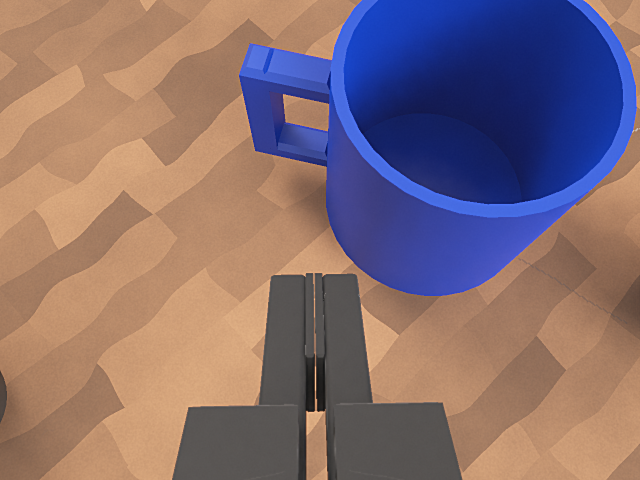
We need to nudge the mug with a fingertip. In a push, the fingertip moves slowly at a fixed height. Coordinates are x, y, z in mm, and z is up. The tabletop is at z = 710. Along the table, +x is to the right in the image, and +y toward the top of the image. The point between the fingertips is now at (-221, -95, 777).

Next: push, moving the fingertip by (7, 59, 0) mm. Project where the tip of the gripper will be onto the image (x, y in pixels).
(337, 103)

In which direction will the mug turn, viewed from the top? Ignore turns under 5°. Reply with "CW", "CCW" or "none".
CW
